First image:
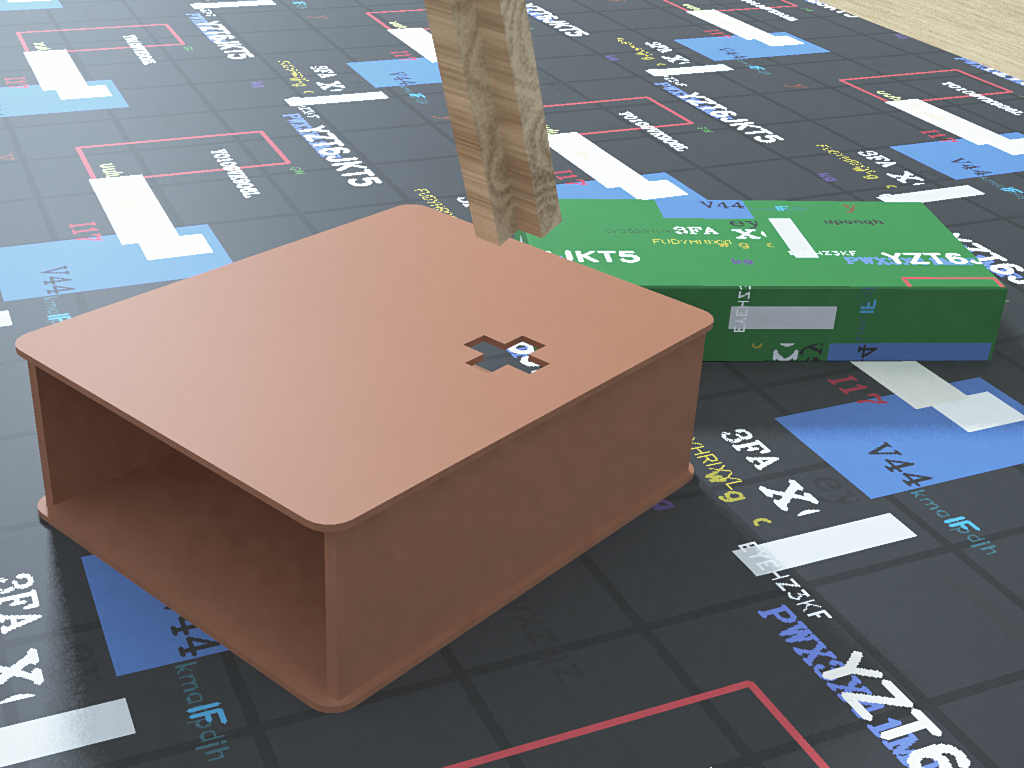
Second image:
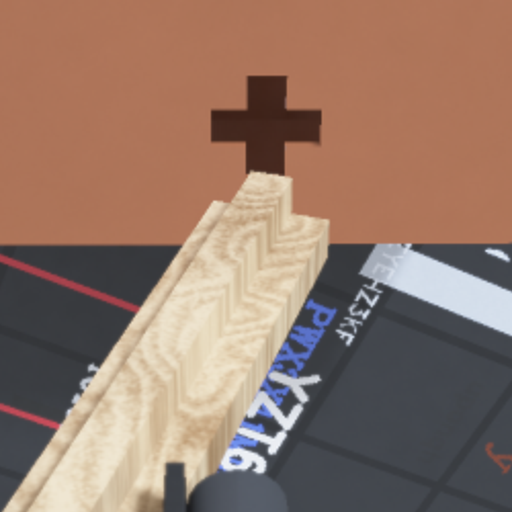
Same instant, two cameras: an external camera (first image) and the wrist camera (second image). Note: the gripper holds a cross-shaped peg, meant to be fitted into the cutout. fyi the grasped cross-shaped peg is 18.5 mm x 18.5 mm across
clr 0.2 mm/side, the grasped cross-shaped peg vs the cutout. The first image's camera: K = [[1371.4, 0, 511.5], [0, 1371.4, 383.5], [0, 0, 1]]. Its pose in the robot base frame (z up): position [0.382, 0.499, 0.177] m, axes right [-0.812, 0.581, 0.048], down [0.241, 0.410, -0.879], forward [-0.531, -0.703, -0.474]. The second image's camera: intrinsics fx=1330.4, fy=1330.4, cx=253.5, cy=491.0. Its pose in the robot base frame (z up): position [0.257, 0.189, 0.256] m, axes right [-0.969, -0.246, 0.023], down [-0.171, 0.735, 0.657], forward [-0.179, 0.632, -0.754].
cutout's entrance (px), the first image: (506, 354)
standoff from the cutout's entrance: 32.0 mm
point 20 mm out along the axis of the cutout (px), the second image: (269, 184)
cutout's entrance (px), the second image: (266, 128)
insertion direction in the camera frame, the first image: [-0.05, 0.88, 0.47]
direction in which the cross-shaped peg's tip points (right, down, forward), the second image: [0.30, -0.63, 0.71]
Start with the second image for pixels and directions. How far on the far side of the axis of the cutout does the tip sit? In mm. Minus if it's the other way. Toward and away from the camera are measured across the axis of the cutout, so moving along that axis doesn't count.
+1.1
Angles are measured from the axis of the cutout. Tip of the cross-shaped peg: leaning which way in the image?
Right
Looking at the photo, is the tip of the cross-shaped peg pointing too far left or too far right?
It's pointing too far right.
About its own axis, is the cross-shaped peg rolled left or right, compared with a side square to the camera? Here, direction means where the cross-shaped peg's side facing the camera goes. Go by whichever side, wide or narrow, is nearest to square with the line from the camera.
left
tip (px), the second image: (270, 228)
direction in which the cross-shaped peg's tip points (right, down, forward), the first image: [0.16, 0.72, 0.67]
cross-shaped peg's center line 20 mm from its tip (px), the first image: (501, 133)
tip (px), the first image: (517, 216)
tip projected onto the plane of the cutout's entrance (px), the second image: (264, 134)
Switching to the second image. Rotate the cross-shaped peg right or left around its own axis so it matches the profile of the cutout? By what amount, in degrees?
0°
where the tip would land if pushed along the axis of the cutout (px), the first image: (509, 356)
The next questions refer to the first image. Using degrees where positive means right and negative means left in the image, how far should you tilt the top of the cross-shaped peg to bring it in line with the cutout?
11°
